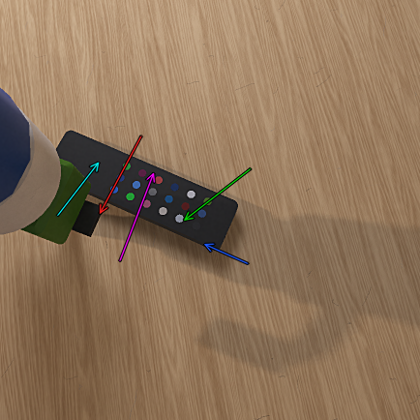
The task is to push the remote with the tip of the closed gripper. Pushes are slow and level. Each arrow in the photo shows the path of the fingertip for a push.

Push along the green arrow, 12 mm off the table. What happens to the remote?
It slides, and turns clockwise by about 25° (seen from above).

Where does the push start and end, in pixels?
From (250, 169) to (184, 219)
